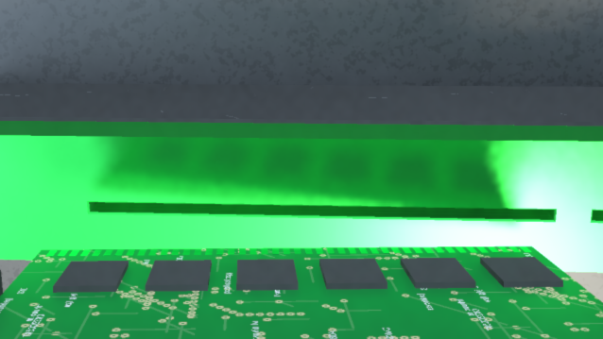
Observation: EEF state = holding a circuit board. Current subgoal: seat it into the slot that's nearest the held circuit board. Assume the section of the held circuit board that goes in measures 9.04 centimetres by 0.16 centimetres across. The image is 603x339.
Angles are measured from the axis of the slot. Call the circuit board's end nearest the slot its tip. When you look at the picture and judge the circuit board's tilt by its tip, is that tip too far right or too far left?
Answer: The tip is too far left.
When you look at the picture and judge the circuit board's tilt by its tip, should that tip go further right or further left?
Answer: The tip should go further right.
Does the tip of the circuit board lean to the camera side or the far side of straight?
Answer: It leans to the far side, by 11°.
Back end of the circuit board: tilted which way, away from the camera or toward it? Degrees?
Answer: Toward the camera, 11°
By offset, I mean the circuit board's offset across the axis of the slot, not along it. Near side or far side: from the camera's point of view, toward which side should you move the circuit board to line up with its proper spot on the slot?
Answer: Near side
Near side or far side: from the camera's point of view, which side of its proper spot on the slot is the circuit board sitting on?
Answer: Far side
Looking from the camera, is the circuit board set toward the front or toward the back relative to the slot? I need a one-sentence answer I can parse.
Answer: It is set toward the back.
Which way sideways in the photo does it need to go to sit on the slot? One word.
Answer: right
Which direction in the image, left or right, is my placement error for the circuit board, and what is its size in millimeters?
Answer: Left, 4.3 mm
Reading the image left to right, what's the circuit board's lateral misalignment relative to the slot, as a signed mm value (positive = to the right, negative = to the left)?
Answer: -4.3 mm
